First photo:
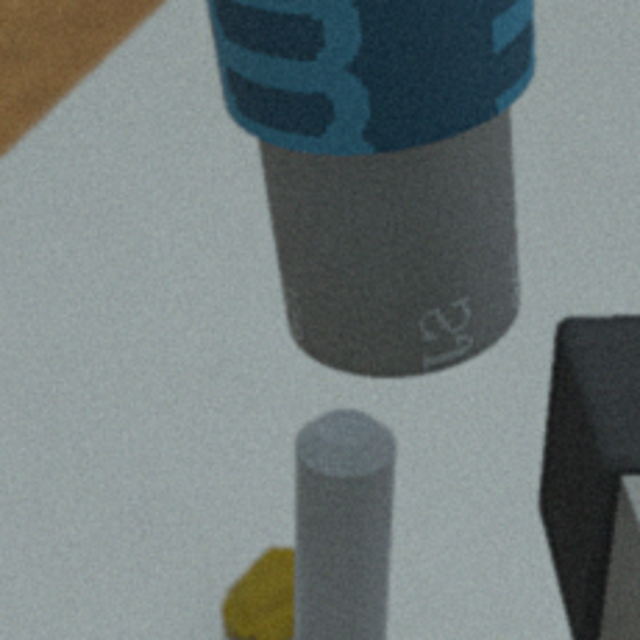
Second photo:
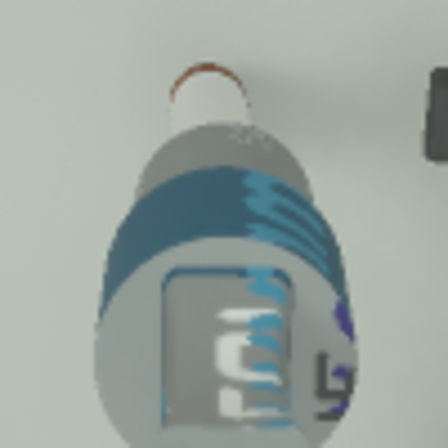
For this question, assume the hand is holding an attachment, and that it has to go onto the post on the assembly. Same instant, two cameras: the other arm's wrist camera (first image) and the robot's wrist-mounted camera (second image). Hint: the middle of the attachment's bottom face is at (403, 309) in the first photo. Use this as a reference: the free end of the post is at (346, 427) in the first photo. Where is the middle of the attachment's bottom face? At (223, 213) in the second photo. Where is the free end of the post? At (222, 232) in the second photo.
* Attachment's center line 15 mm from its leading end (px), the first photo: (387, 160)
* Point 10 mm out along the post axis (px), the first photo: (348, 339)
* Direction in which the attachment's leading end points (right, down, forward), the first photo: [0.15, 0.75, 0.65]
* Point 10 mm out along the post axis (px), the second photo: (225, 250)
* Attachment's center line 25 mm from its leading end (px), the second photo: (224, 294)
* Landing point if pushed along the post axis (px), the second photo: (220, 191)
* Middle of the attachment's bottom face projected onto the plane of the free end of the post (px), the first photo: (397, 422)
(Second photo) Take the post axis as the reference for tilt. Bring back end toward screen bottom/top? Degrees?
Toward screen top, 7°
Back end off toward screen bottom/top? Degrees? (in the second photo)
Toward screen bottom, 7°
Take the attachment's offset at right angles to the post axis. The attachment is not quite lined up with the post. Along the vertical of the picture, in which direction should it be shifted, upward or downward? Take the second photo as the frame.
Downward
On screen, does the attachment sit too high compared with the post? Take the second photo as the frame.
Yes
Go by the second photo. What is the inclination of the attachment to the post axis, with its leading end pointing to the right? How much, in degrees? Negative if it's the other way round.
1
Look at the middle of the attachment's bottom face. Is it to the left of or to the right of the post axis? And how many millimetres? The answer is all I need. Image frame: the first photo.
Right, 5 mm
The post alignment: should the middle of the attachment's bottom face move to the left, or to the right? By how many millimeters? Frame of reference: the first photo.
Left, 5 mm
